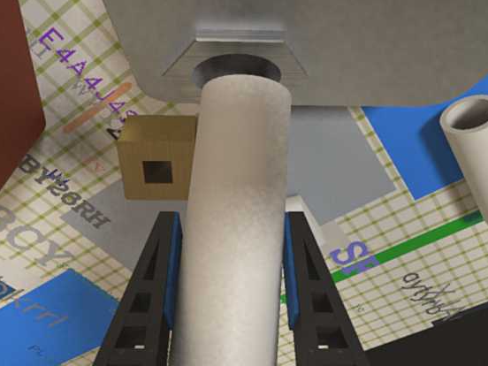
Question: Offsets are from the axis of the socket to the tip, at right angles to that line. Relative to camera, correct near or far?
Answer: Far
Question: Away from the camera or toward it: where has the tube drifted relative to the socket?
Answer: Toward it
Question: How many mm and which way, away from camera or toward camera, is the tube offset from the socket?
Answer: 7 mm toward the camera.
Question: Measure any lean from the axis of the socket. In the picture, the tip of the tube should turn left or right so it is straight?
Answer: left
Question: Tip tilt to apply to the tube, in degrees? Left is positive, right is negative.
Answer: +5°
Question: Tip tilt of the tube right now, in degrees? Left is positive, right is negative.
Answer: -5°
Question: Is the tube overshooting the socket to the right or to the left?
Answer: right
